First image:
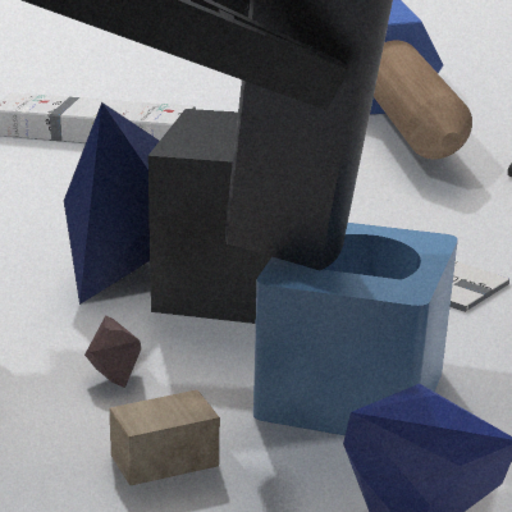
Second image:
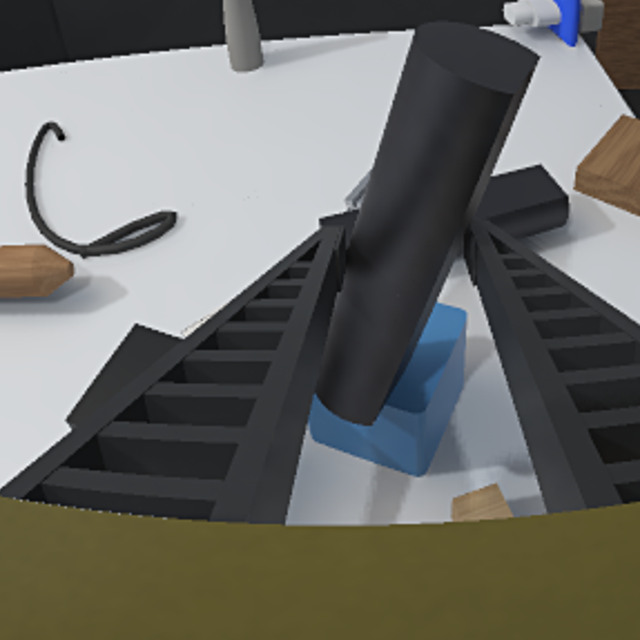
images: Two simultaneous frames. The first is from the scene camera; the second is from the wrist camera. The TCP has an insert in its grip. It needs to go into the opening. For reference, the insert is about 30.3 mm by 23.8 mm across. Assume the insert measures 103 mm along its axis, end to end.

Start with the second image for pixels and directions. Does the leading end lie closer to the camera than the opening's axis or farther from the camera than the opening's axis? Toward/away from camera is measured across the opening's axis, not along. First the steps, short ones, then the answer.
The second image: leading end at (363, 382), opening at (382, 341)
The first image: leading end at (284, 236), opening at (359, 258)
Let g be the gap along the axis, d the offset away from the second image's camera, and s the offset to the right in the second image
s ≈ -7.0 mm
In the second image it looks -11.1 mm out along the axis: 0.63 g + 0.78 d + 0.02 s = -11.1
In the first image it looks 5.0 mm out along the axis: 0.91 g + 0.12 d - 0.41 s = 5.0
Solving: g = 4.7 mm, d = -17.8 mm
=> Closer
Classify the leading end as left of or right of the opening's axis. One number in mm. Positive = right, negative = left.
-7.0
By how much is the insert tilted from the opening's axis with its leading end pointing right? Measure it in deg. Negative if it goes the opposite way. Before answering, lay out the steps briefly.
Leading end at (363, 382)
50 mm back along its center line: (412, 255)
If it were straight, that would be at (347, 257)
The difference has a component of 65.5 px right
At about 4.28 px/mm, that's 65.5 / 4.28 = 15.3 mm
Its tail end leans asin(15.3 / 50) = 18° that way, so its leading end points left
=> -18
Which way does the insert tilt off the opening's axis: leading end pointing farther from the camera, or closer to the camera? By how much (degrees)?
Closer, 1 degree
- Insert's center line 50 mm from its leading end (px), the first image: (309, 70)
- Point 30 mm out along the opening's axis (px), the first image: (367, 145)
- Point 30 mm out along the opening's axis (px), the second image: (376, 274)
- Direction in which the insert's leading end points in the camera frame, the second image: [-0.26, 0.80, 0.54]
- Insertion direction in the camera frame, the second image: [0.04, 0.80, 0.60]
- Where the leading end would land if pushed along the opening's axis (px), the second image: (364, 391)
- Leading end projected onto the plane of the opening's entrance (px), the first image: (283, 253)
